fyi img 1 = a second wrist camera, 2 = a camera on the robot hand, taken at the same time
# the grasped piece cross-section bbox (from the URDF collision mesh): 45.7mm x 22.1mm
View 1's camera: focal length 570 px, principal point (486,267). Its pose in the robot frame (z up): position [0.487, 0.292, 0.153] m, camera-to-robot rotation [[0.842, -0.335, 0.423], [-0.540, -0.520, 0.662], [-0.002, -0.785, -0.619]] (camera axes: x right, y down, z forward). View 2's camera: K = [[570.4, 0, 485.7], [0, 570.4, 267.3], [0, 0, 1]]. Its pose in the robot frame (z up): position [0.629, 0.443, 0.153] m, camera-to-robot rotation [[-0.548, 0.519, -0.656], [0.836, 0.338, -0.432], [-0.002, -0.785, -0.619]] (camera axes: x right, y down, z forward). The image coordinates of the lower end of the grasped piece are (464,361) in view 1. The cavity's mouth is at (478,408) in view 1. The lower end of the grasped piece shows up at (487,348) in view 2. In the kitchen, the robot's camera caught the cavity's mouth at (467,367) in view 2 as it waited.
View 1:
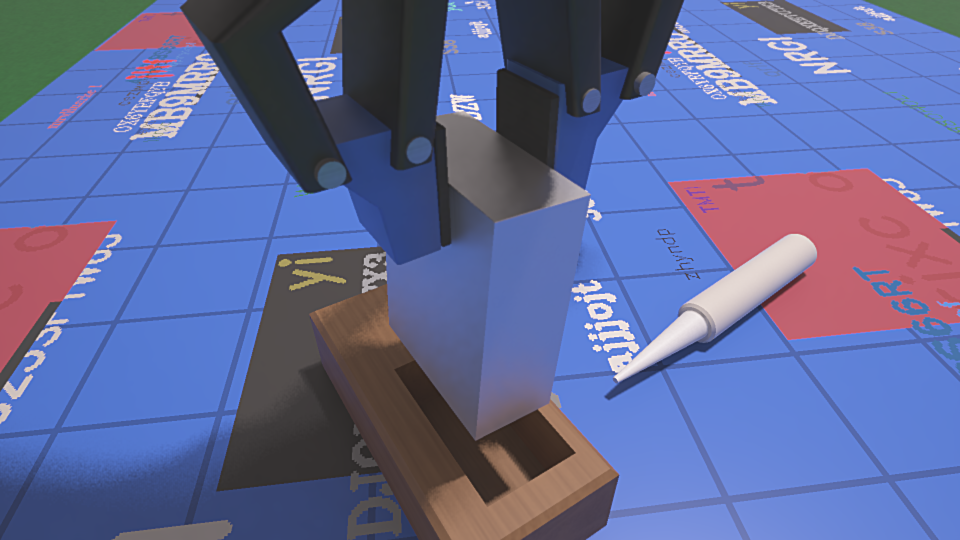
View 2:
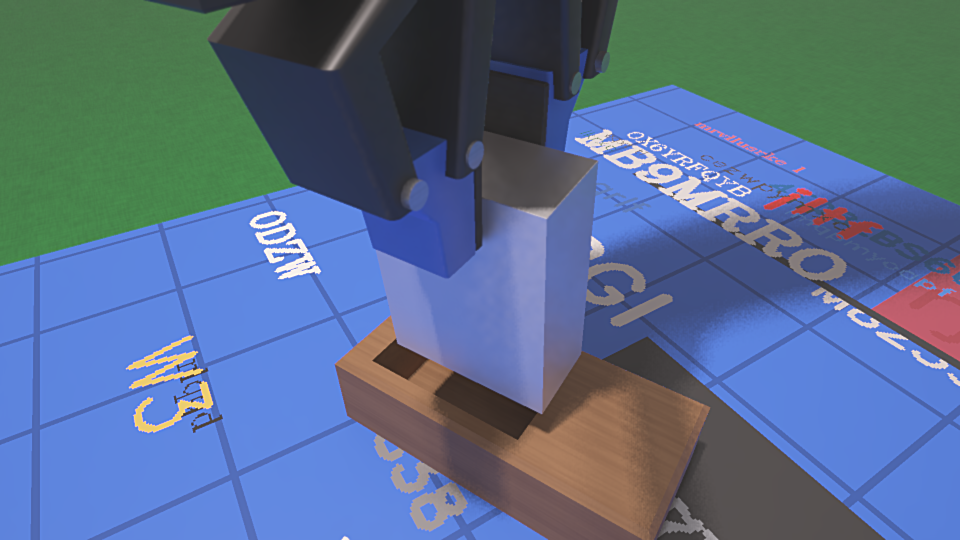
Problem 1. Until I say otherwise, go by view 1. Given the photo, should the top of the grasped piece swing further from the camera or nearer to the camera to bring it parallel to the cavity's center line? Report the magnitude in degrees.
2° nearer

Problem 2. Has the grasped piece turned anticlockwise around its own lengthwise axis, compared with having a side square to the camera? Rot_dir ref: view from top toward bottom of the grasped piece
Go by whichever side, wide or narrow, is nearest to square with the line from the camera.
yes

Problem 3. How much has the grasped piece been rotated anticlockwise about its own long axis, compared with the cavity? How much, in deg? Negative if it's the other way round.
1

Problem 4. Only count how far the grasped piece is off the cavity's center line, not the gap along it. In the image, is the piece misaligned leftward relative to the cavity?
Yes

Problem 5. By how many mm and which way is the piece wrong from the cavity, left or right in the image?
3.6 mm left

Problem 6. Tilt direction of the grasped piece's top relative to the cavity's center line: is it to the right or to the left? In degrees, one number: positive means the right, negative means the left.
4

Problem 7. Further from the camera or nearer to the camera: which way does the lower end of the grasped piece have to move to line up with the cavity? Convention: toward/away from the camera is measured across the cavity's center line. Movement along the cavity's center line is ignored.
nearer

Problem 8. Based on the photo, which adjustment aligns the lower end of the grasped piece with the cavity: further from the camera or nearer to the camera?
nearer

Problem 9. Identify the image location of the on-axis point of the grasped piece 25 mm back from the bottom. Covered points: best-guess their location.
(468,289)

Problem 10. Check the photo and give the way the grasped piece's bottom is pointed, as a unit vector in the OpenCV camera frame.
[-0.07, 0.80, 0.59]

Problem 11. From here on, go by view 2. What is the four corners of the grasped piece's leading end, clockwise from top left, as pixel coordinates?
(443,295), (581,354), (542,414), (397,343)

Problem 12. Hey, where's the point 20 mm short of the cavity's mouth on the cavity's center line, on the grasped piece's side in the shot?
(465,317)

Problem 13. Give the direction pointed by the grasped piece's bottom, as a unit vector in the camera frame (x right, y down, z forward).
[0.05, 0.75, 0.66]

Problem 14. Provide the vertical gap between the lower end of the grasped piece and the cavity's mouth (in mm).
11.9

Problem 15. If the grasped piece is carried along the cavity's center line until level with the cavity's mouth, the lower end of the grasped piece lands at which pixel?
(487,377)

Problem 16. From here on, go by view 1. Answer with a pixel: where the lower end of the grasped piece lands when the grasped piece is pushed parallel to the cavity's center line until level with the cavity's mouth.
(465,390)

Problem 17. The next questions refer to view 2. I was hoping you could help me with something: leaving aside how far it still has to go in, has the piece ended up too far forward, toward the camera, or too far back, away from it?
forward

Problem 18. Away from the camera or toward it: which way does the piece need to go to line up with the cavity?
away
